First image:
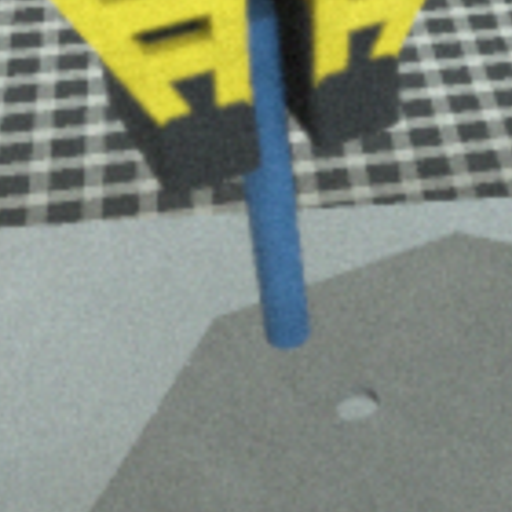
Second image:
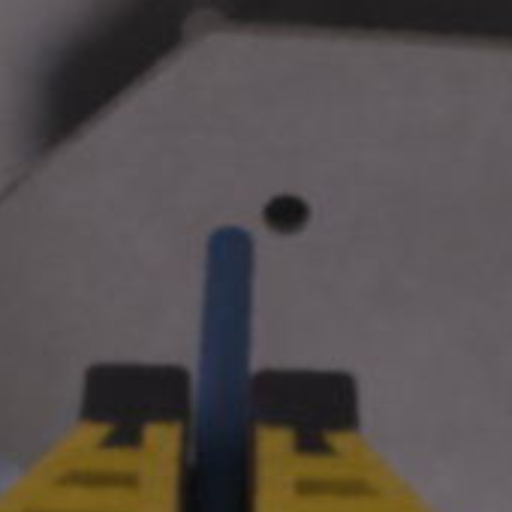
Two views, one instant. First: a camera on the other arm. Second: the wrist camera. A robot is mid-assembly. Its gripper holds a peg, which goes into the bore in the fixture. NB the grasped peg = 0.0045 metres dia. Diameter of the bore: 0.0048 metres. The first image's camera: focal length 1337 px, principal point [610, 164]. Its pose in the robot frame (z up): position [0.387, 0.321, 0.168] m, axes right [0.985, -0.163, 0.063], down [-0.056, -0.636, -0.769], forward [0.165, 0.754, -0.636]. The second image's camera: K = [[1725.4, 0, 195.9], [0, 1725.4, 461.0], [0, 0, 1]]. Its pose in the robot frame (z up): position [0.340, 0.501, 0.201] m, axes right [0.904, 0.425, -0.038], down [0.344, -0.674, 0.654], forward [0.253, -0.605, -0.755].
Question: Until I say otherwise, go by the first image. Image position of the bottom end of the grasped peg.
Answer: [287, 332]
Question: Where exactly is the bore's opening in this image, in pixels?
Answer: [356, 403]
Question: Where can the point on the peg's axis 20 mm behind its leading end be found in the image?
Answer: [269, 189]
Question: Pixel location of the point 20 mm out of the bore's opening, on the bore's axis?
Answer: [344, 269]
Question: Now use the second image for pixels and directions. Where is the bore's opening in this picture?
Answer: [286, 215]
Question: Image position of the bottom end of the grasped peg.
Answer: [230, 245]
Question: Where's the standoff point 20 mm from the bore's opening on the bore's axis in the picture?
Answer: [286, 335]
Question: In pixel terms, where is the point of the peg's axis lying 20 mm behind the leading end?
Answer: [223, 383]
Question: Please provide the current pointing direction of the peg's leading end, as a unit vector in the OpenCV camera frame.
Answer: [0.05, -0.68, 0.73]
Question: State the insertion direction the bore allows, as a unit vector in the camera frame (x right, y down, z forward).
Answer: [0.04, -0.65, 0.76]
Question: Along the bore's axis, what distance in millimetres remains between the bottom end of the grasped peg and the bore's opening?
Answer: 10.8 mm
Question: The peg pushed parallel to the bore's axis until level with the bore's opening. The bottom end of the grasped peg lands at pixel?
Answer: [233, 184]
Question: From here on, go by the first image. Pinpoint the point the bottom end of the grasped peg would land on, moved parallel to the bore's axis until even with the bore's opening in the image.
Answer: [296, 401]
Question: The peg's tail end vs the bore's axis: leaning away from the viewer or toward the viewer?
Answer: Toward
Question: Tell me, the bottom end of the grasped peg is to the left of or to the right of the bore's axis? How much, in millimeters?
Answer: 6.2 mm left
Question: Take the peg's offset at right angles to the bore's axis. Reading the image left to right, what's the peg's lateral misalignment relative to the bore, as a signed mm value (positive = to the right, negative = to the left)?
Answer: -6.2 mm
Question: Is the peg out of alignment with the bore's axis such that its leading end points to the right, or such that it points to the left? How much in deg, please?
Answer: 0.2° left
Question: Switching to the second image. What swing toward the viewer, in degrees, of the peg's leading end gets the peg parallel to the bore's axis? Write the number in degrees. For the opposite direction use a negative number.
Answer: -2.0
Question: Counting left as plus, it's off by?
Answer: 5.3 mm
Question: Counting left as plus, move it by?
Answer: -5.3 mm
